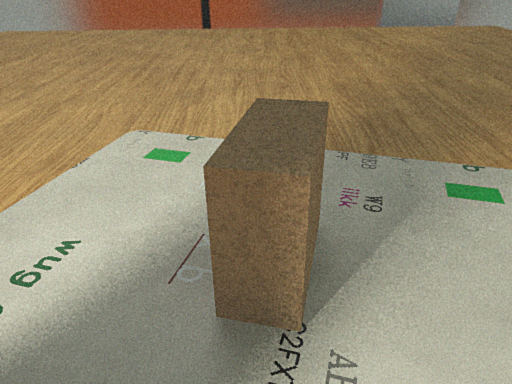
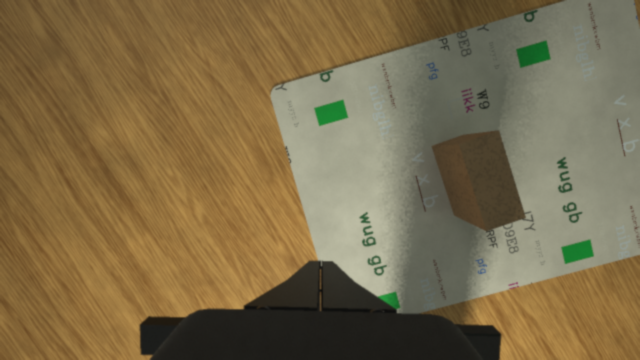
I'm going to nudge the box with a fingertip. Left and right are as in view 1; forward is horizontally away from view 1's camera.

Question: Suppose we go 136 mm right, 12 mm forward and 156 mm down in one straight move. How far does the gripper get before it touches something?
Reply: All the way
